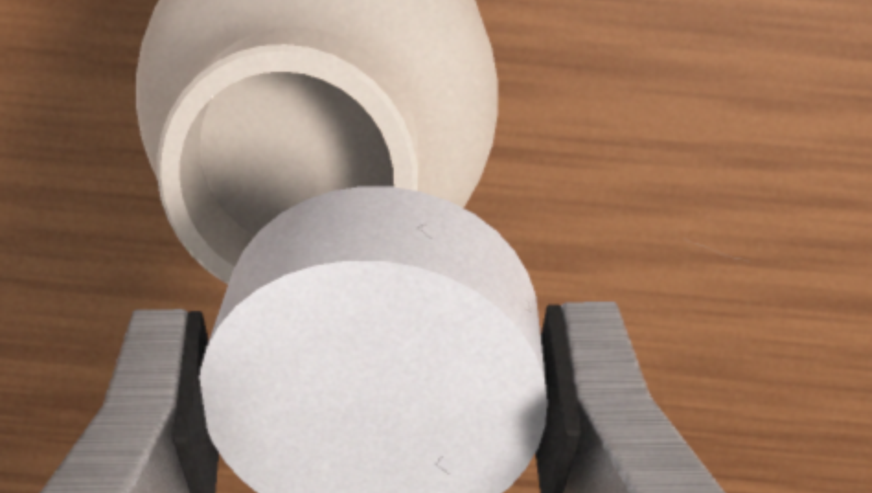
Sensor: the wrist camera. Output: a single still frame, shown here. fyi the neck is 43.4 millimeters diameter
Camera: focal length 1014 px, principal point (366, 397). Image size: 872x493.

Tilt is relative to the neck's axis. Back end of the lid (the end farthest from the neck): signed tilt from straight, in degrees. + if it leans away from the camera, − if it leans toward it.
10°

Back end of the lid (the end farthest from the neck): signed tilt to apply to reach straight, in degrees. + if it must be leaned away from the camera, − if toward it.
-10°

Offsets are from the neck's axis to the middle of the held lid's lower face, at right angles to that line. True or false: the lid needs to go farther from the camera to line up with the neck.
False

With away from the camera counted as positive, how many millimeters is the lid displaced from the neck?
10.9 mm

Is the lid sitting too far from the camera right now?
Yes

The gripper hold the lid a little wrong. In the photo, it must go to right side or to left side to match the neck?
Left side
